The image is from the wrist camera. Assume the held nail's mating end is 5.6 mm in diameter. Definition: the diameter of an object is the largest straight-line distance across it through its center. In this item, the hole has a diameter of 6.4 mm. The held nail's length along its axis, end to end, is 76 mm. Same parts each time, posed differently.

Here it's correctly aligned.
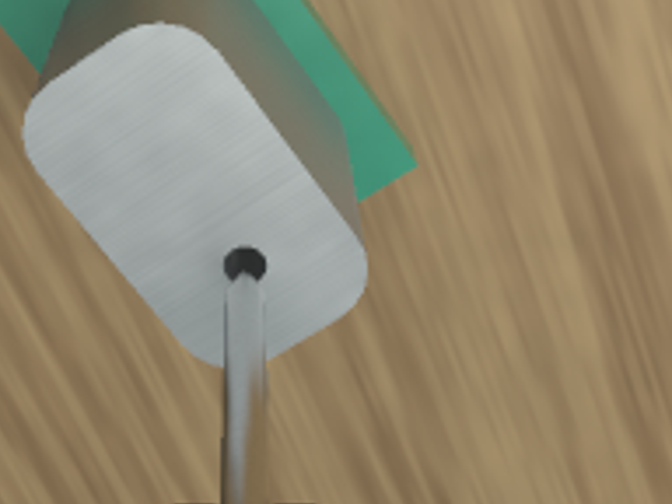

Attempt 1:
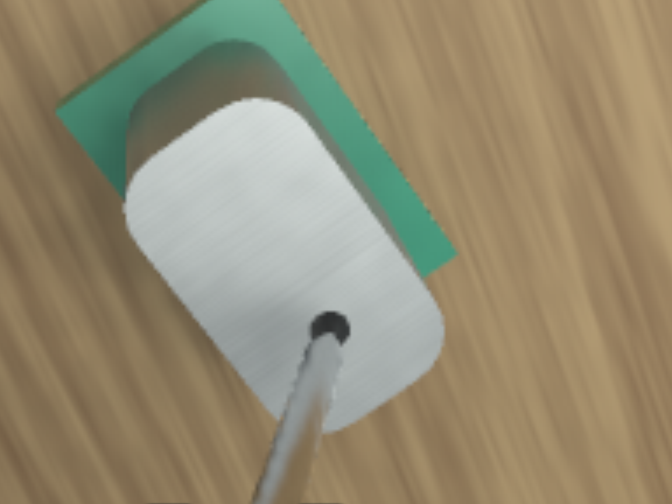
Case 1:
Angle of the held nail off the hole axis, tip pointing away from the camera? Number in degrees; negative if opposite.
6
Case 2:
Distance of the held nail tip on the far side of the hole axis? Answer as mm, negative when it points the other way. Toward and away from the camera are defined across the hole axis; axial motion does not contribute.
-3.8
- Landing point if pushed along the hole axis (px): [321, 309]
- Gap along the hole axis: 10.4 mm

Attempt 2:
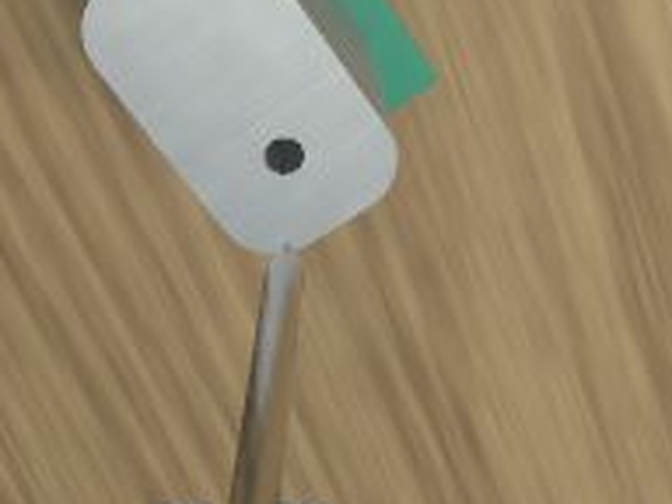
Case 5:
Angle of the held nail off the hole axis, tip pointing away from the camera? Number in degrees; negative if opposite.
-4
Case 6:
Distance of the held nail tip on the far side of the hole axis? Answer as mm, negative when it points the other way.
3.5
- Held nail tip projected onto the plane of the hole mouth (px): [284, 175]
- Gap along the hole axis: 24.5 mm

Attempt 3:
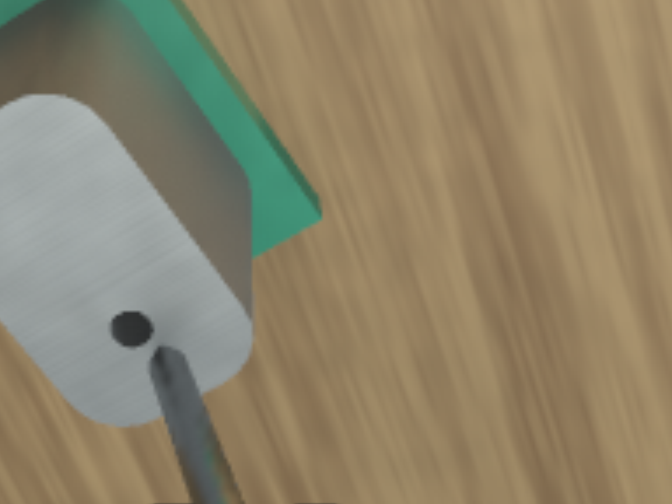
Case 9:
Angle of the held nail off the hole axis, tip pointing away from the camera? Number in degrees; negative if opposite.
15
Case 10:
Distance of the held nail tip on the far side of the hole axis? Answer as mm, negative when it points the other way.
1.5
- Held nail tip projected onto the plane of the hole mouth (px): [161, 341]
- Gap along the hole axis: 1.6 mm

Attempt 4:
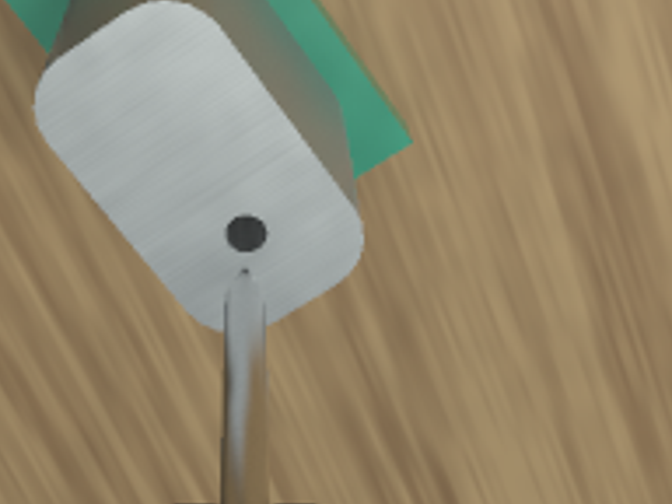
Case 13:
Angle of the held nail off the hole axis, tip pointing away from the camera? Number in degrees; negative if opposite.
0
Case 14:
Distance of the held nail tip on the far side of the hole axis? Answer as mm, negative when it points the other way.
0.0
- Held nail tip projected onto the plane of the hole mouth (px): [244, 234]
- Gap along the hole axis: 11.8 mm

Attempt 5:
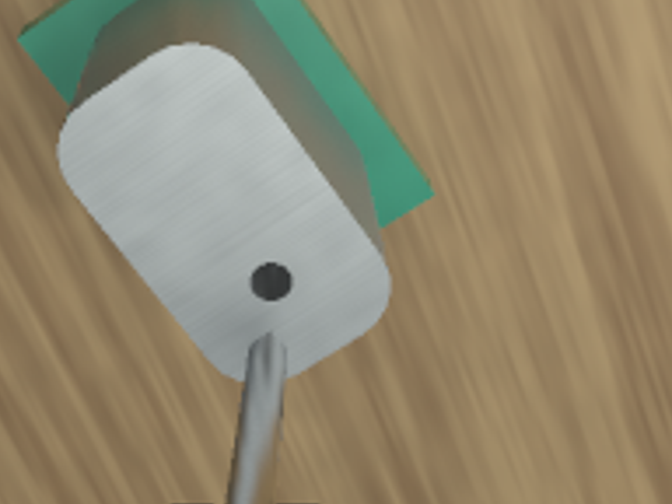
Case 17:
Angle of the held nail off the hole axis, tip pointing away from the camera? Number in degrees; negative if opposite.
7
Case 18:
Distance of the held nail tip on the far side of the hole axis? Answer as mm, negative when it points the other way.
5.5
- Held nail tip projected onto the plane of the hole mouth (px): [269, 314]
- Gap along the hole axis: 6.4 mm

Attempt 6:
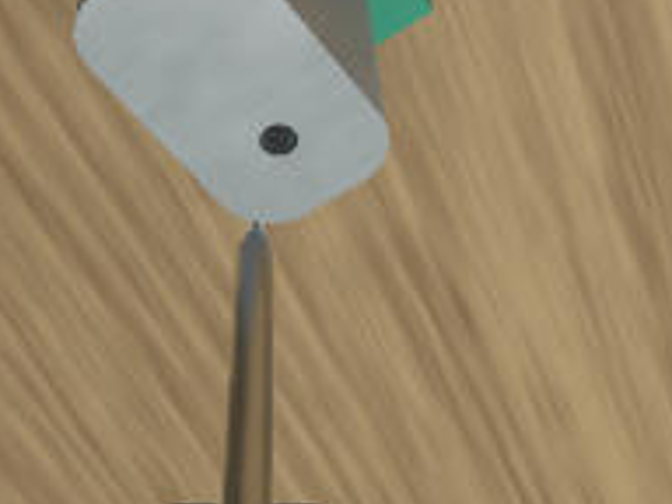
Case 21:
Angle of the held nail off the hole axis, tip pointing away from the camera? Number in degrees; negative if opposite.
5
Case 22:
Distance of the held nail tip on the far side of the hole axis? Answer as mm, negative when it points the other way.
-7.3
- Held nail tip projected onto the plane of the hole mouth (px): [253, 104]
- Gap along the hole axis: 29.3 mm

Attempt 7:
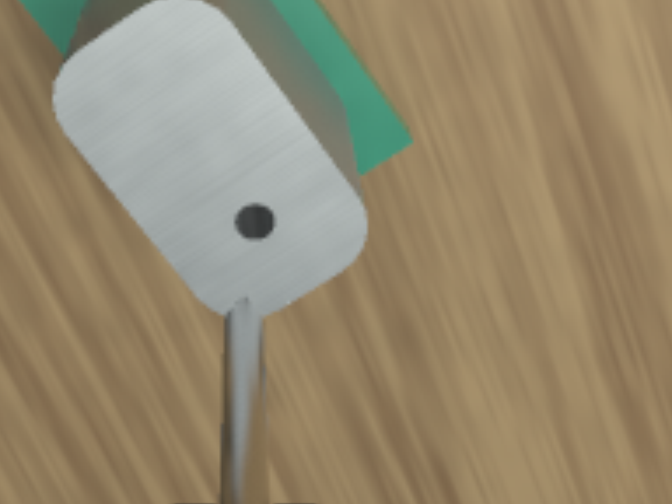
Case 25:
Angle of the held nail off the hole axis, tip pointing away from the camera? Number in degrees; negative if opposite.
3
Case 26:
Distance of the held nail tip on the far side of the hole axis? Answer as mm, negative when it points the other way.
2.5
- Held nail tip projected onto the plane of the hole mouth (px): [243, 236]
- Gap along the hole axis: 21.0 mm
